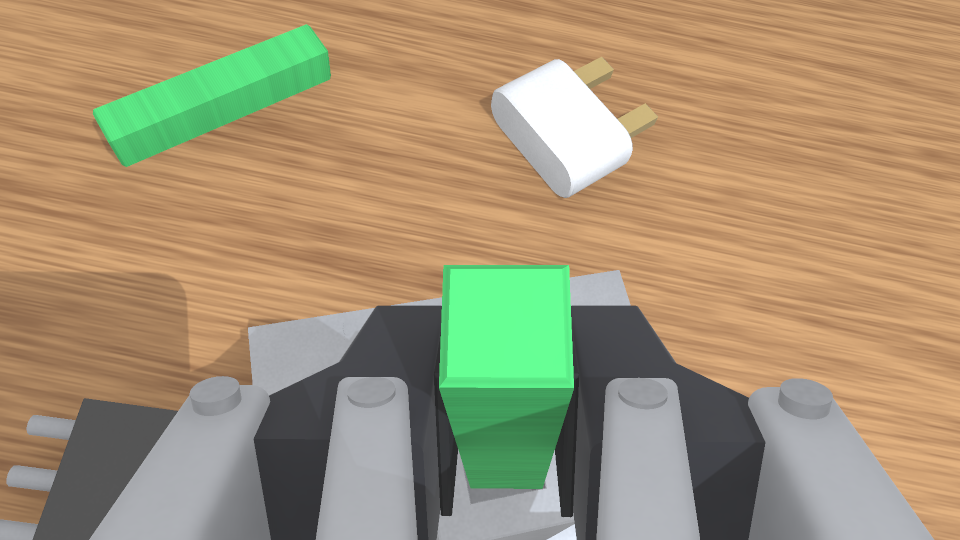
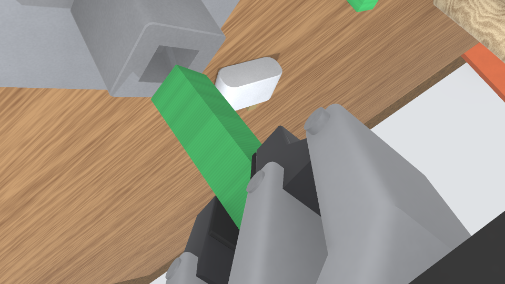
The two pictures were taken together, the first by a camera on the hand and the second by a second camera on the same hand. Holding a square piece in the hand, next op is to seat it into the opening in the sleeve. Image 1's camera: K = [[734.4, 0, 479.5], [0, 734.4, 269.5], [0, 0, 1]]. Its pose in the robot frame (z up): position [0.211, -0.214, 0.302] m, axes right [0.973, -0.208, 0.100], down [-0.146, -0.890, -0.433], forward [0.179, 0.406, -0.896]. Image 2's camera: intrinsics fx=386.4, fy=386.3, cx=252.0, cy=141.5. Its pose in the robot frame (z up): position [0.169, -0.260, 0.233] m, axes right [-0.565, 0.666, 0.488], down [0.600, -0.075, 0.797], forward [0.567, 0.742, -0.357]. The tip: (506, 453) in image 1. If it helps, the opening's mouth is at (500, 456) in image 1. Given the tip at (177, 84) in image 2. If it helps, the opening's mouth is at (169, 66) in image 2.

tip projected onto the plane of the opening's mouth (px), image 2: (167, 66)
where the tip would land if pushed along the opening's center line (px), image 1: (501, 461)
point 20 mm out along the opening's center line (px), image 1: (515, 432)
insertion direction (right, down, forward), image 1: [-0.10, 0.43, 0.90]
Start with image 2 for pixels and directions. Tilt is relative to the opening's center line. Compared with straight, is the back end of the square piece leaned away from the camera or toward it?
Toward the camera
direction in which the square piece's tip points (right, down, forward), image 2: [-0.56, -0.71, 0.43]
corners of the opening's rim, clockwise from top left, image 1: (456, 426), (527, 413), (545, 487), (471, 503)
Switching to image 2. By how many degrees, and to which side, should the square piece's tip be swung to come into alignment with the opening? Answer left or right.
6 degrees, right
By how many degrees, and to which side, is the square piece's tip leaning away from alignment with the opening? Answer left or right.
6 degrees, left
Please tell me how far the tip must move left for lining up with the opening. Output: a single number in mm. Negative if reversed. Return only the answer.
-0.5
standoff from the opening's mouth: 7.6 mm
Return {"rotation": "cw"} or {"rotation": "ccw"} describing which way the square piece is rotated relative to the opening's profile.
{"rotation": "cw"}
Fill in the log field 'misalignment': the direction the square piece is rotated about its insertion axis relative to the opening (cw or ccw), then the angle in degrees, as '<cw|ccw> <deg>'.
cw 13
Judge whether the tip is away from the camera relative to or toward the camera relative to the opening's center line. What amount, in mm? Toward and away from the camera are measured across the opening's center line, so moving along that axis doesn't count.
0.7 mm toward
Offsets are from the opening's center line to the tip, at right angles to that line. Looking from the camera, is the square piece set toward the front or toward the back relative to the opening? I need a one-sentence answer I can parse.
It is set toward the front.
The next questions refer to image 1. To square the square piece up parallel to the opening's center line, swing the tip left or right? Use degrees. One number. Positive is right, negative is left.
-8
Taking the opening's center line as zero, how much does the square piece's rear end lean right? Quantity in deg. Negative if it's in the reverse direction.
-8
